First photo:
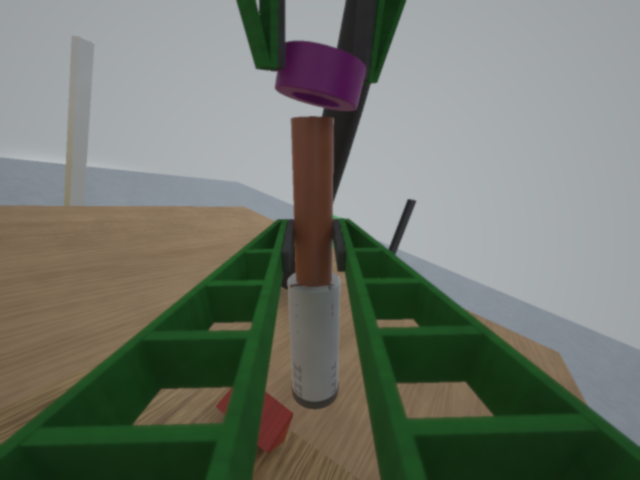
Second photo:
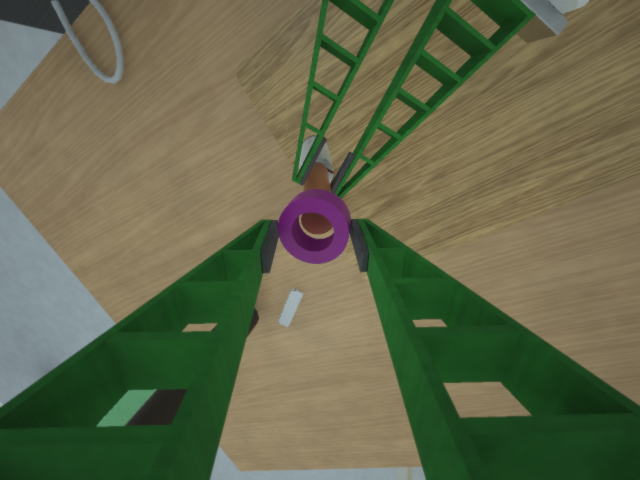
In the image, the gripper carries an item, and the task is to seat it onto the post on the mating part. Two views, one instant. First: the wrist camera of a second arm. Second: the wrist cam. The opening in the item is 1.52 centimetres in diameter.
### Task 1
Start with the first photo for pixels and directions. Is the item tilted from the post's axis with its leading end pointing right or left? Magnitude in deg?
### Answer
13° left
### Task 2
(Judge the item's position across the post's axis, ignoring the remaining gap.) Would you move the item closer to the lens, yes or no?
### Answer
No
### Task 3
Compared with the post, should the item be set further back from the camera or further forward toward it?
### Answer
Further back
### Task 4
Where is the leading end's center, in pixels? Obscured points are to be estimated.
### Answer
x=316, y=100
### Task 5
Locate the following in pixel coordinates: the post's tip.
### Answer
x=312, y=118
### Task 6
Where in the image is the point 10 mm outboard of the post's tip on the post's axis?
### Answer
x=311, y=83
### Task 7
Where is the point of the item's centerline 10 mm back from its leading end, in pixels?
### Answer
x=323, y=63
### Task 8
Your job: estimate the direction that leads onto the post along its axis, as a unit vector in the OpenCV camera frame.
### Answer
[0.00, 0.95, 0.30]
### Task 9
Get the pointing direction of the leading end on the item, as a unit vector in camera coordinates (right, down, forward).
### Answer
[-0.22, 0.93, 0.29]
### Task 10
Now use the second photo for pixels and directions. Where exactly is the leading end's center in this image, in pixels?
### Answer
x=318, y=220
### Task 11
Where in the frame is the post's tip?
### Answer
x=318, y=220
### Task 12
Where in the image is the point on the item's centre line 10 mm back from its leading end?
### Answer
x=313, y=231
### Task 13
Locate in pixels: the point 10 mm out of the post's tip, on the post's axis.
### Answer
x=318, y=232
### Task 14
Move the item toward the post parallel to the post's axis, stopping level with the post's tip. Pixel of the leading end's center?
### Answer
x=317, y=214
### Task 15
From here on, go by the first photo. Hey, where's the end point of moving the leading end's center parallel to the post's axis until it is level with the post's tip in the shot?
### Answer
x=316, y=117
